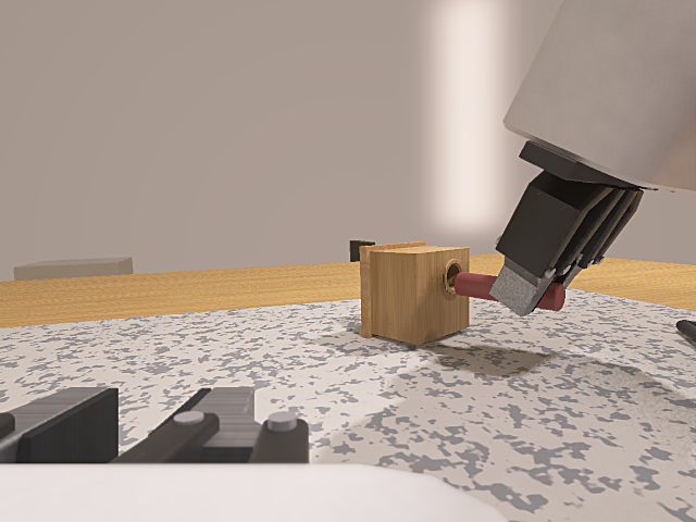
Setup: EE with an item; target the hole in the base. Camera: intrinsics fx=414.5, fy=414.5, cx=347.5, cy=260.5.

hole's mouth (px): (454, 276)
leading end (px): (460, 283)
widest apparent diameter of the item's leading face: 21 px
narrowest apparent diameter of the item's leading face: 11 px
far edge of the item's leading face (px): (465, 284)
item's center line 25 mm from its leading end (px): (504, 289)
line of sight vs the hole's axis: 57 degrees
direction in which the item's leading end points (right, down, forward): [-0.68, -0.08, 0.73]
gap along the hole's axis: 7 mm
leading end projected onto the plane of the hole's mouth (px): (449, 282)

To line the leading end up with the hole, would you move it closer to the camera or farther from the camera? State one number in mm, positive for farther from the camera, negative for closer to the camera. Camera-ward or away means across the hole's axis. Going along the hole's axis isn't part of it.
5

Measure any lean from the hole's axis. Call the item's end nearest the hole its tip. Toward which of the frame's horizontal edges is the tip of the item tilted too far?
Toward the top edge

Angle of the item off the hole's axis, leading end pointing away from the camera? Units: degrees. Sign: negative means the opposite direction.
0

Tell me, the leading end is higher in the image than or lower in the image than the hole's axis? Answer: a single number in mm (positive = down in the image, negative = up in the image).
3

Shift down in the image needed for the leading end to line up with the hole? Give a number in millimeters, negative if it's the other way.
-3
